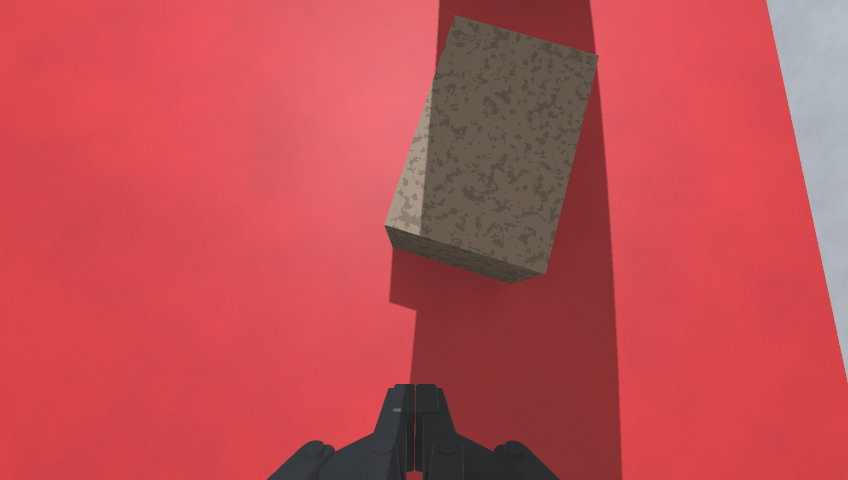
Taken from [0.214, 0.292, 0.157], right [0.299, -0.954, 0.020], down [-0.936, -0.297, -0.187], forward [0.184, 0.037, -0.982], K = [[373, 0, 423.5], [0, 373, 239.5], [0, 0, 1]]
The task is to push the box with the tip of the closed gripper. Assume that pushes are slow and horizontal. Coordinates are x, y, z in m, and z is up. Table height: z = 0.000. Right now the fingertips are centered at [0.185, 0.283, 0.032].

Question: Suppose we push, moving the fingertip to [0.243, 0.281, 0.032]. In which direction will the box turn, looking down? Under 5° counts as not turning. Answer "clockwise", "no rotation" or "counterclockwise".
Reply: no rotation

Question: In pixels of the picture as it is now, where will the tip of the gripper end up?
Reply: [472, 238]

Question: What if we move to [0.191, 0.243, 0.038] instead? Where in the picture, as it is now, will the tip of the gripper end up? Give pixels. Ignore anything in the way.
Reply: [551, 437]

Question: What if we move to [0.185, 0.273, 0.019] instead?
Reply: [442, 410]

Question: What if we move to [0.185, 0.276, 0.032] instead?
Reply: [436, 418]

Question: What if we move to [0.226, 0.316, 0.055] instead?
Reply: [347, 242]

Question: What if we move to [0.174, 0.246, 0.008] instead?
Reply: [503, 457]

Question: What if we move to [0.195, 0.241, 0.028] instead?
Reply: [548, 417]
